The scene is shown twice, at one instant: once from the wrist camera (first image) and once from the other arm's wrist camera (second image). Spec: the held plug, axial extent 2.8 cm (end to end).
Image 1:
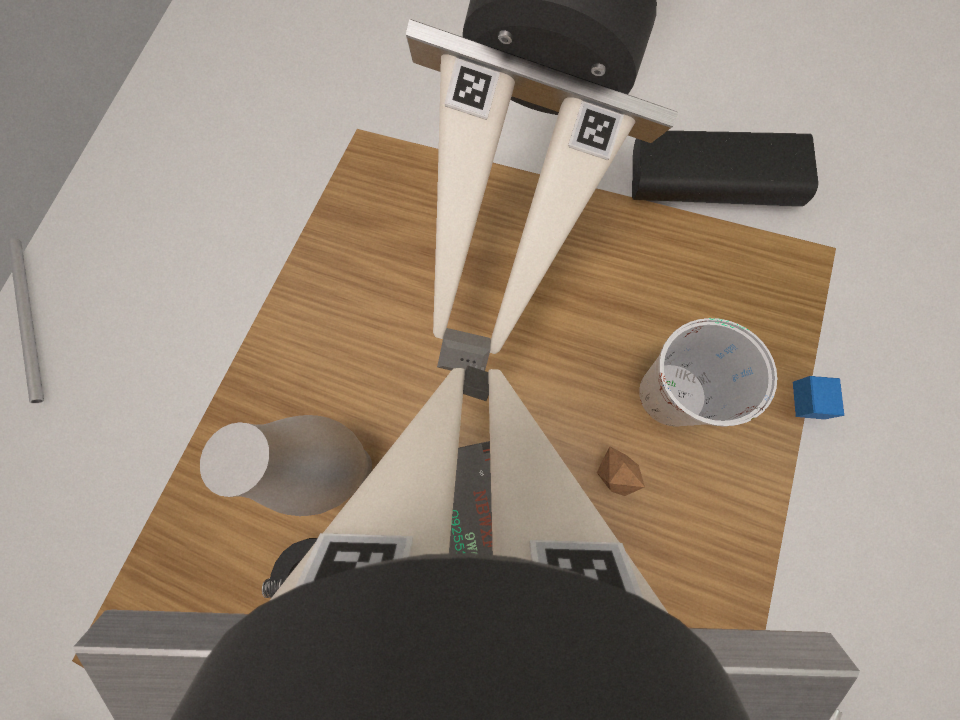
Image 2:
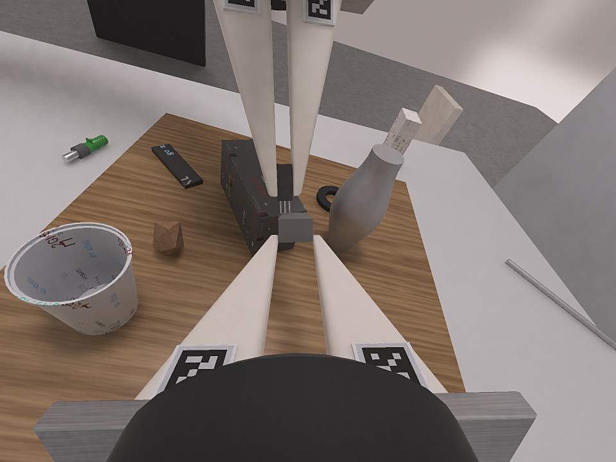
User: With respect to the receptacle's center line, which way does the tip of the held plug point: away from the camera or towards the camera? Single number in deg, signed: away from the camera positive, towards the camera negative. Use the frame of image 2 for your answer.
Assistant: +5
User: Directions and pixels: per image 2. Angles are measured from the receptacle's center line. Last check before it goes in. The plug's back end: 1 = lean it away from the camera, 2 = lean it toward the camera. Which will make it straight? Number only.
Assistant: 1
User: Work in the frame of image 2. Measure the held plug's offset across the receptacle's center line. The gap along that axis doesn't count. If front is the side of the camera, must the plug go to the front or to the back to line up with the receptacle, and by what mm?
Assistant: To the front, 1.1 mm.
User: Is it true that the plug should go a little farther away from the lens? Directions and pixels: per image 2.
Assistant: No
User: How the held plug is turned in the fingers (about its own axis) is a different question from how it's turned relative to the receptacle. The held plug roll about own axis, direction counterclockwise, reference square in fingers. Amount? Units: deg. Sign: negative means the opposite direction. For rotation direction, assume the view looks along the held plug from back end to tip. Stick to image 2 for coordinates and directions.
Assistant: -18
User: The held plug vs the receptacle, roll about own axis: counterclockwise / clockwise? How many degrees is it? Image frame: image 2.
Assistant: Clockwise, 6°
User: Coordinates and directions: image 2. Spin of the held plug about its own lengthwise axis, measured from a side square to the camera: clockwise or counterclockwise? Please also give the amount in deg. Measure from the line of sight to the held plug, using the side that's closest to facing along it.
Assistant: Unclear from this view: probably between 18° clockwise and 28° counterclockwise. A closer look or another angle would help.
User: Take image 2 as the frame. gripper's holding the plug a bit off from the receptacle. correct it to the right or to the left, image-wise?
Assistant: to the right
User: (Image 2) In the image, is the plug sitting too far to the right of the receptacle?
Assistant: No
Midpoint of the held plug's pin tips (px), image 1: (476, 365)
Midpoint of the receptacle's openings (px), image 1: (468, 361)
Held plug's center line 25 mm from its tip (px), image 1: (476, 389)
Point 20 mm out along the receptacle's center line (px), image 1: (465, 382)
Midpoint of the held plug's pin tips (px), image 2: (285, 213)
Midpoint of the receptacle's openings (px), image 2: (291, 213)
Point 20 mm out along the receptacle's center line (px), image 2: (291, 179)
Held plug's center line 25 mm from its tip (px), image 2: (284, 169)
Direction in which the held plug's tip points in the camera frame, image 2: [0.00, 0.96, 0.28]
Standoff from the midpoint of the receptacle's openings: 0.2 mm
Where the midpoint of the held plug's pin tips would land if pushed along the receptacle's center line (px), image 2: (285, 213)
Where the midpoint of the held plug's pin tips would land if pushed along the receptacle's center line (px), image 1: (476, 365)
